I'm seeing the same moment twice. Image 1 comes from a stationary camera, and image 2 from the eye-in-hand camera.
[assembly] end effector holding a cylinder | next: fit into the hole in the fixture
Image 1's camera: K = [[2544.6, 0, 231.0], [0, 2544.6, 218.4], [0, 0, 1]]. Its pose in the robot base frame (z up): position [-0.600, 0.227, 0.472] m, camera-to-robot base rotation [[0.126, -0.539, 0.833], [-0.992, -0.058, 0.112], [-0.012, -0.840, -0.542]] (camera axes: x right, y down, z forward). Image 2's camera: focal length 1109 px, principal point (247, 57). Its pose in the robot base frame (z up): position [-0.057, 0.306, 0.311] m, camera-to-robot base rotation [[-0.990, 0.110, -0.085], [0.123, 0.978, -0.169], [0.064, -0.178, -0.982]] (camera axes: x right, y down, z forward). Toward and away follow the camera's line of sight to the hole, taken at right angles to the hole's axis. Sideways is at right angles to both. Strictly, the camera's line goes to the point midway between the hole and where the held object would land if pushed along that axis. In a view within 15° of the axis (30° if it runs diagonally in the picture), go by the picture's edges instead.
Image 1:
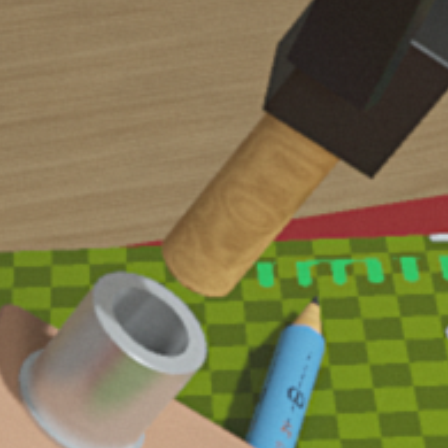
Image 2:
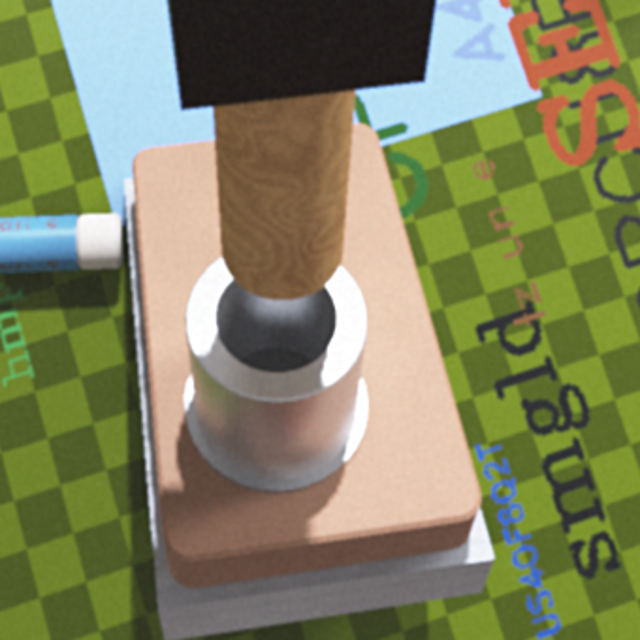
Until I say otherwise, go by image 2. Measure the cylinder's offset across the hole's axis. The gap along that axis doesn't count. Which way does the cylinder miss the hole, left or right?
right
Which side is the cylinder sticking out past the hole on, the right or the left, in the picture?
right
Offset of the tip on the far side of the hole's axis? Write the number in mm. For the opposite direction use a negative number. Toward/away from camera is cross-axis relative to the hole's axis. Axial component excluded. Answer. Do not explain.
-0.2
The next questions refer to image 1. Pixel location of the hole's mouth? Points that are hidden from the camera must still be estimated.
(150, 321)
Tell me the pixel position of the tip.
(193, 269)
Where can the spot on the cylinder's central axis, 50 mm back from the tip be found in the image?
(304, 134)
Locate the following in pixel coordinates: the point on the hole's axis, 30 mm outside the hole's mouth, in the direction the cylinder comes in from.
(214, 244)
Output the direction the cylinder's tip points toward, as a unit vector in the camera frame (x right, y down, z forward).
[-0.55, 0.66, 0.51]
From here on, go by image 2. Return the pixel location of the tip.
(282, 253)
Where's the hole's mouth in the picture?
(276, 315)
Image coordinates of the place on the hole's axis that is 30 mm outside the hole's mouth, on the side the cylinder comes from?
(276, 222)
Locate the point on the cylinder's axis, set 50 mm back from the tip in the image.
(283, 54)
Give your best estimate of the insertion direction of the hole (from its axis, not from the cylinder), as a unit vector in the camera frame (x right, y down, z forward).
[0.02, 0.69, 0.72]
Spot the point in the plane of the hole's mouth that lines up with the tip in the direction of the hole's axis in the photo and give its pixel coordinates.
(281, 316)
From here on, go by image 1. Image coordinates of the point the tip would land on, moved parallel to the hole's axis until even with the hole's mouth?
(149, 323)
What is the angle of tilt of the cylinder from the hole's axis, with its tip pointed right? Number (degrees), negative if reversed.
0
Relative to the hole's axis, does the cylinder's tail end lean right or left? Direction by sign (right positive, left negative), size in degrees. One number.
0
